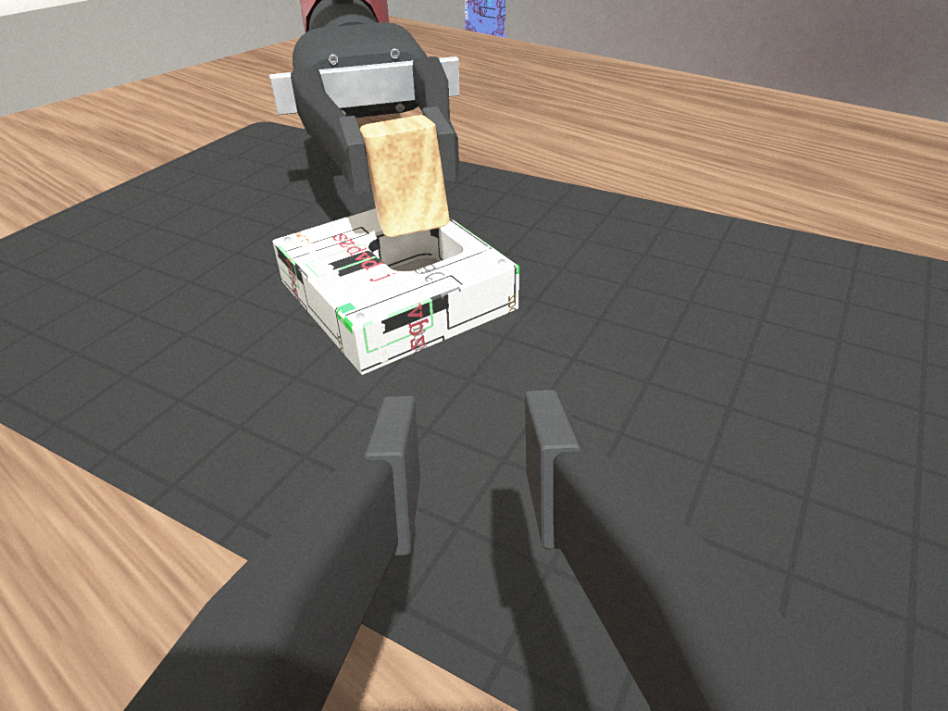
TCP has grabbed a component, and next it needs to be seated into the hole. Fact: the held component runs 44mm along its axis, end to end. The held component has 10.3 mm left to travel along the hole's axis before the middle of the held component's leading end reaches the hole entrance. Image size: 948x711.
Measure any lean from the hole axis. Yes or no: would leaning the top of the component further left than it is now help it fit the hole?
no

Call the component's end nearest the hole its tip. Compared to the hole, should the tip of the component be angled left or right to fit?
Left.

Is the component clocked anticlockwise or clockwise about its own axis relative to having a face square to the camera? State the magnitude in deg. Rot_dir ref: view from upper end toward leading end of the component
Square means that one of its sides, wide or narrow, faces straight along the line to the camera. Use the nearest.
7° anticlockwise

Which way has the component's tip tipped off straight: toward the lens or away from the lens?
Toward the lens, by 10°.

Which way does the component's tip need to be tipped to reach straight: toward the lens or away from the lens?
Away from the lens, by 10°.

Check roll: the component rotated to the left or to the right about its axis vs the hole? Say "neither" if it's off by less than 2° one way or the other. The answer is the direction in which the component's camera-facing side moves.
Left

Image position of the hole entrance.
(415, 243)

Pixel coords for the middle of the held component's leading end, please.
(413, 222)

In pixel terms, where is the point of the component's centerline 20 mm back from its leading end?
(406, 179)

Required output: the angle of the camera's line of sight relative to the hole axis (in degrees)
61

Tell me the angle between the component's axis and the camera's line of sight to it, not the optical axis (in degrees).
73

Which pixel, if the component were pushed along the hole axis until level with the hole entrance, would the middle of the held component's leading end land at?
(415, 242)
